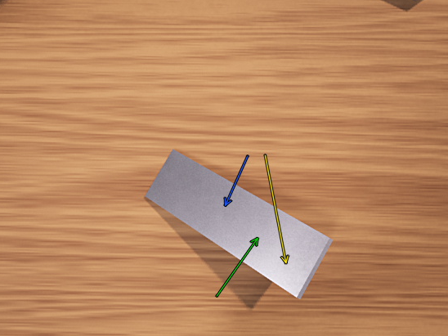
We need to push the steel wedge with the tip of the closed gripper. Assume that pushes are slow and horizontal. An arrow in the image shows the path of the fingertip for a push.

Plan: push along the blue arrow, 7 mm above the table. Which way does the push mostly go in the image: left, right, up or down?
down

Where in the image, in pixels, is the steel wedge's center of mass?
[248, 226]

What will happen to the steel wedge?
It slides, and turns counterclockwise by about 30° (seen from above).
